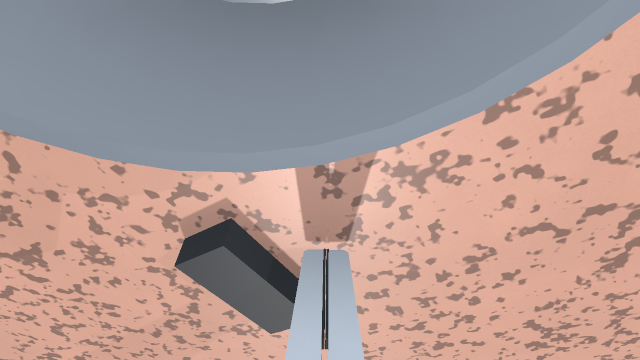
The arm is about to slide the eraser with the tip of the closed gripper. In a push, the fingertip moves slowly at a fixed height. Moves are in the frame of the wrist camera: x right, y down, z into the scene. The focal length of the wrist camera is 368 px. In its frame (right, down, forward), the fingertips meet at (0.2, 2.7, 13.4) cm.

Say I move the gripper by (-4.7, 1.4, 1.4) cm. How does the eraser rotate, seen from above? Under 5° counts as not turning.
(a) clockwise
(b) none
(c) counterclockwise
c
